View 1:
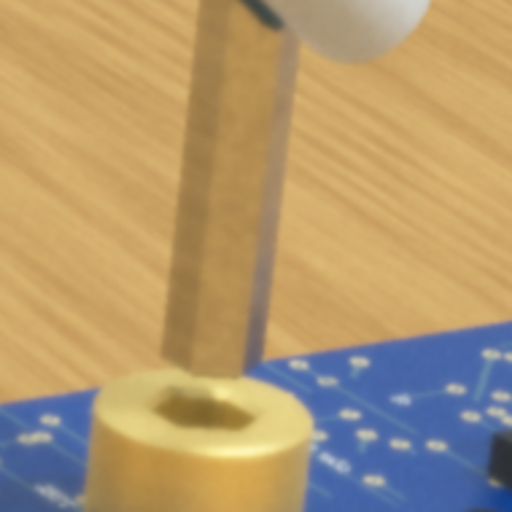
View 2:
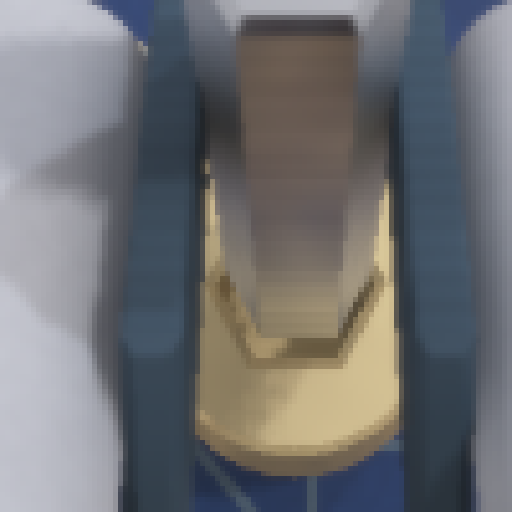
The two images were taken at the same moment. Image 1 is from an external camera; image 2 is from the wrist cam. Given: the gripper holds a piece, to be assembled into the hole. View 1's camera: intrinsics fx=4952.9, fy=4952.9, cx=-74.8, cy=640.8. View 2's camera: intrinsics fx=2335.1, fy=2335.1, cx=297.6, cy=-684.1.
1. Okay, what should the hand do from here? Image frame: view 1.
It's lined up and straight, so guide it straight in.
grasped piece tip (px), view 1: [211, 364]
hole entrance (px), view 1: [204, 408]
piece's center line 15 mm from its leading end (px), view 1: [232, 172]
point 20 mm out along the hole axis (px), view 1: [232, 153]
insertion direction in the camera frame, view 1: [-0.08, 0.91, 0.41]
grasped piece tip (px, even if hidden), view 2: [298, 269]
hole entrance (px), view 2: [295, 283]
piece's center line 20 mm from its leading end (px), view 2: [298, 184]
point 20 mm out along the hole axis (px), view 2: [295, 204]
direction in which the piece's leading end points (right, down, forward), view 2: [0.00, 0.53, 0.85]
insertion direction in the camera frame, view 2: [0.00, 0.53, 0.85]
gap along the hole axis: 3.6 mm
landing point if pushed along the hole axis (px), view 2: [298, 281]
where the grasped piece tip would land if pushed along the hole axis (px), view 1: [206, 408]
